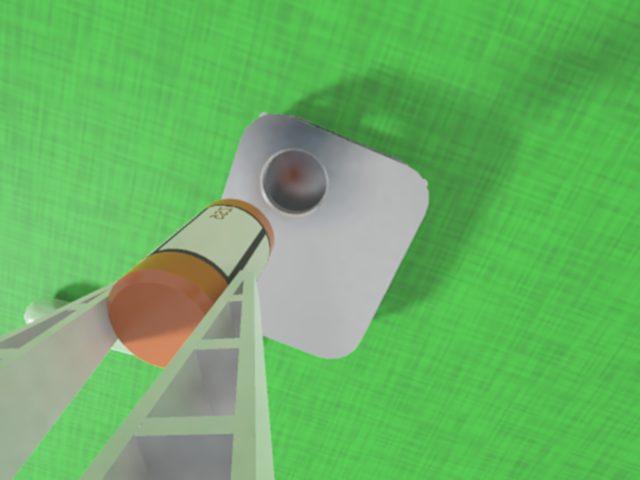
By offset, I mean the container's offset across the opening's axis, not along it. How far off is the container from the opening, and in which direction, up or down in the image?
10.4 mm down
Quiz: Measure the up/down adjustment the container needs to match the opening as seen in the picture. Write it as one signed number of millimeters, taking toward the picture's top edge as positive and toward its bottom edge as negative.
+10.4 mm
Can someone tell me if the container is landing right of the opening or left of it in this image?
It's landing left of it.
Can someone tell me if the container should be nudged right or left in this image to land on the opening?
It should be nudged right.
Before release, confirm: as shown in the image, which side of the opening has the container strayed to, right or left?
Left
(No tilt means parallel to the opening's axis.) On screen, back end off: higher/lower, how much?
Lower, 7°
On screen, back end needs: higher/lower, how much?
Higher, 7°
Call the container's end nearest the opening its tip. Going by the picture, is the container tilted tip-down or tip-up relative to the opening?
tip-up
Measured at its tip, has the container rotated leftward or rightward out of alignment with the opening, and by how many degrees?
Rightward, 3°
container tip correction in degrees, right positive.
-3
